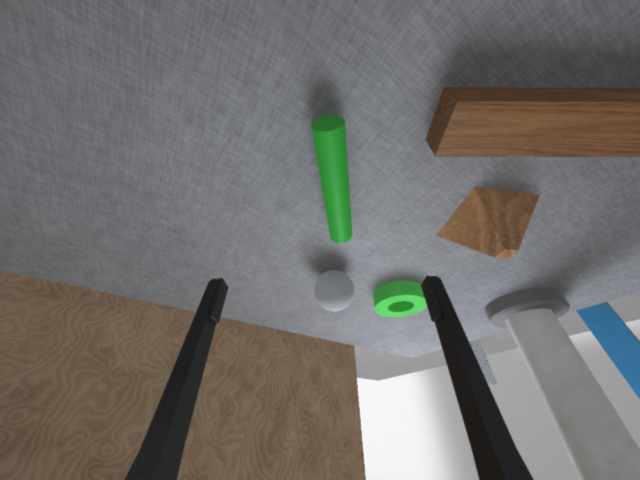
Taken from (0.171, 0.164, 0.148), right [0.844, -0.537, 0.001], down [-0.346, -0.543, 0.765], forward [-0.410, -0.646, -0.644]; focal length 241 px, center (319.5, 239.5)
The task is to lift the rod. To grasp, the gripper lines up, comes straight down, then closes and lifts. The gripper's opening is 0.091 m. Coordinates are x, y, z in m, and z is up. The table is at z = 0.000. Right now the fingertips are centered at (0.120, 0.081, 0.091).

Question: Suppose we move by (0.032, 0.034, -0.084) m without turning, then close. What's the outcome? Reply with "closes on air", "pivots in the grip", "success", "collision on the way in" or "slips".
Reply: closes on air

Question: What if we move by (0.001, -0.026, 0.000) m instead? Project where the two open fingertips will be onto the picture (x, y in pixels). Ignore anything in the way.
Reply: (265, 303) and (437, 301)

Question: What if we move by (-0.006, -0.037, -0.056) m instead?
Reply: (280, 238) and (407, 237)

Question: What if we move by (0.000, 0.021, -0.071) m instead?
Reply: (227, 162) and (380, 160)

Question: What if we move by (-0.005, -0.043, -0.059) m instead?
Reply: (286, 239) and (409, 237)
